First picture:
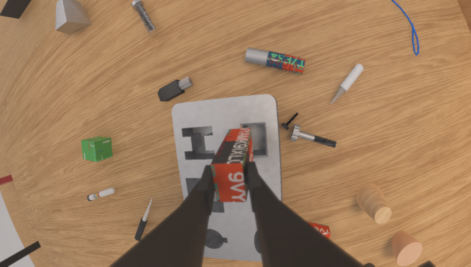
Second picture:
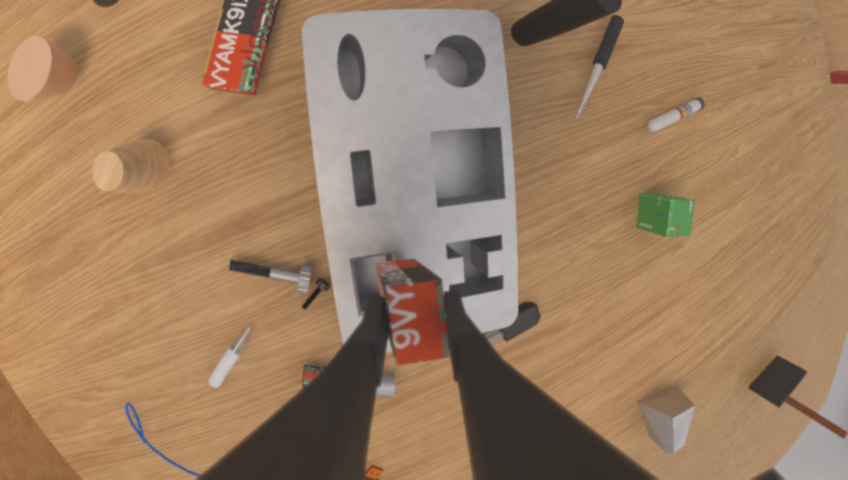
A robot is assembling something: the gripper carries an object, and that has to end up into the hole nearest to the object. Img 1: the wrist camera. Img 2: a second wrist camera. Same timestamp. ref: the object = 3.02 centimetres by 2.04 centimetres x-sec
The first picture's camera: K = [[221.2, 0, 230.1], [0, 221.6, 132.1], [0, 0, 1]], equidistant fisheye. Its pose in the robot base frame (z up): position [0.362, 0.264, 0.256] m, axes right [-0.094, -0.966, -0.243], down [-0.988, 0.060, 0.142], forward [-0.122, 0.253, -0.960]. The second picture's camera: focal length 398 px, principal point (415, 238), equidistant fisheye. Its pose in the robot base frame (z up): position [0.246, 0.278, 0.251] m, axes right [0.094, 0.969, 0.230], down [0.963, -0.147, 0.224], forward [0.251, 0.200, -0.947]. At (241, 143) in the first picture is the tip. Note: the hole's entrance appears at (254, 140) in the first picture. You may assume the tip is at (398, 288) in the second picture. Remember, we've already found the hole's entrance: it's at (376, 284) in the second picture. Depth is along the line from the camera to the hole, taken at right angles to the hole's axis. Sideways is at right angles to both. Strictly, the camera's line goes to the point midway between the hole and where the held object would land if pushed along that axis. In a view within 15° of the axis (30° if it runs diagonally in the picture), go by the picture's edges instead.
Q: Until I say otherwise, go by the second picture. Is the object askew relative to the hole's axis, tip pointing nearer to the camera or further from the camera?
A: Further

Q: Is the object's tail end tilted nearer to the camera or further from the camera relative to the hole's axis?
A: Nearer

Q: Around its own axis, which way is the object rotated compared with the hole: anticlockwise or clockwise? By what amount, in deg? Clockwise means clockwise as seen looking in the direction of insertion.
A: Clockwise, 1 degree

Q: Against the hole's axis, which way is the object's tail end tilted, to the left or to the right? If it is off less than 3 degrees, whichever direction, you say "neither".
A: neither
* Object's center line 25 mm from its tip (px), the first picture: (238, 154)
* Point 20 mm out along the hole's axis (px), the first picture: (250, 144)
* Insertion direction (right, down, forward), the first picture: [0.24, -0.14, 0.96]
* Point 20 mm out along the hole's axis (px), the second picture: (381, 297)
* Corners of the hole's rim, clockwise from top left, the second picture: (353, 261), (392, 254), (398, 306), (361, 313)
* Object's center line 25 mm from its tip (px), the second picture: (403, 297)
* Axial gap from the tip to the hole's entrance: 10.9 mm
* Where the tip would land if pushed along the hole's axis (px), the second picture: (394, 281)
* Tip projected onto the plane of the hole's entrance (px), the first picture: (243, 141)
